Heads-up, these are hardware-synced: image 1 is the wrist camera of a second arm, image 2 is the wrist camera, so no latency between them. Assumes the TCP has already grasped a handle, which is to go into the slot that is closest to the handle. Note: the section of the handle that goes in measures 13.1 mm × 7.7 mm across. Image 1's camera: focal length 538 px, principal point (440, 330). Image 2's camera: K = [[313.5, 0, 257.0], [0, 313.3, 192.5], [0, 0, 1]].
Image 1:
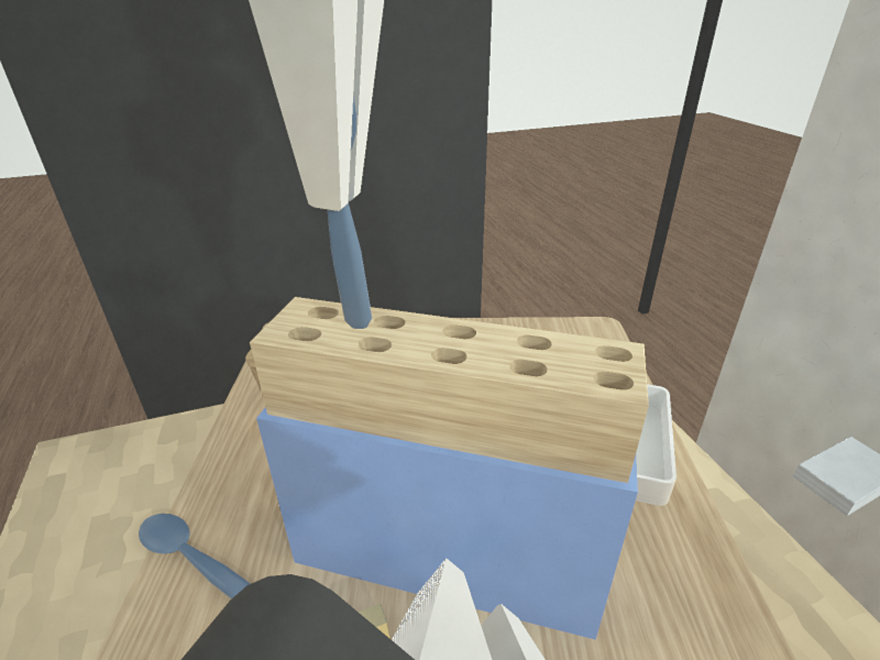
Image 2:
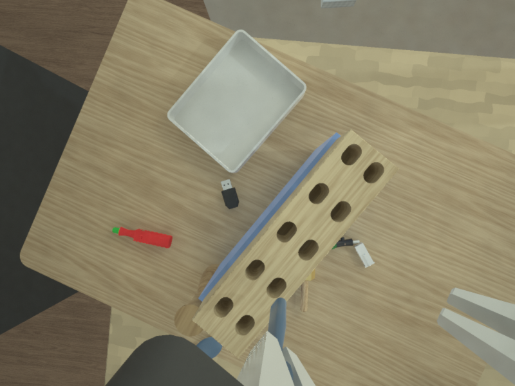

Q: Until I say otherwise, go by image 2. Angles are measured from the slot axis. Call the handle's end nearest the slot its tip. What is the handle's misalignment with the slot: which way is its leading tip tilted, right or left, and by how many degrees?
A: Right, 3 degrees
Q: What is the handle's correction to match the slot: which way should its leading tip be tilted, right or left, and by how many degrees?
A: Left, 3 degrees
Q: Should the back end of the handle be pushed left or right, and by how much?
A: Right, 3°
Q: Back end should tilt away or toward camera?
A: toward
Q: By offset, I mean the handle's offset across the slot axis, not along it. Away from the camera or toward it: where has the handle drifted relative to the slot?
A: Away from it
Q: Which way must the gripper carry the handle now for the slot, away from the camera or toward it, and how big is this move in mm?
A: Toward the camera, 6.8 mm.
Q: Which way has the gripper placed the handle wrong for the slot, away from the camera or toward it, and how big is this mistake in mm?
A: Away from the camera, 6.8 mm.
